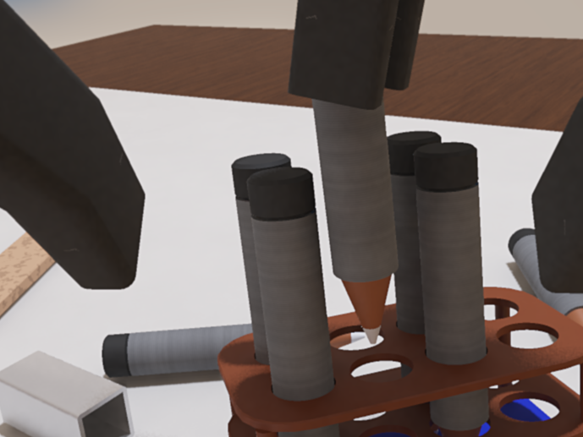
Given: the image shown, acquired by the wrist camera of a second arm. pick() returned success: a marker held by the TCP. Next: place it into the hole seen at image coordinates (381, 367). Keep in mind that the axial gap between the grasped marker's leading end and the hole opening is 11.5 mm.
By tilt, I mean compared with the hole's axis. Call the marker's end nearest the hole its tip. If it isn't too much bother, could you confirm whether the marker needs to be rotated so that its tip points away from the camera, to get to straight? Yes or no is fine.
No
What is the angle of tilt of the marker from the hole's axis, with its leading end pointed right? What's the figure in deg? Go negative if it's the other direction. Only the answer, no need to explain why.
1
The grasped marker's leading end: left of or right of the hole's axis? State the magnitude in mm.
left, 1.6 mm
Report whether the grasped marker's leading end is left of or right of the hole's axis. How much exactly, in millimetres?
left, 1.6 mm
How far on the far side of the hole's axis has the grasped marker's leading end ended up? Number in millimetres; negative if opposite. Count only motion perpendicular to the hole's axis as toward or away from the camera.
-9.1
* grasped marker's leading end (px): (373, 343)
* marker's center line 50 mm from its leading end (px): (353, 153)
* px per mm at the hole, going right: 3.7
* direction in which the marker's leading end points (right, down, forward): [0.12, 0.93, 0.35]
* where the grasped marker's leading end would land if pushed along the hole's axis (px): (376, 383)
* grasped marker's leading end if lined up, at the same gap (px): (378, 327)
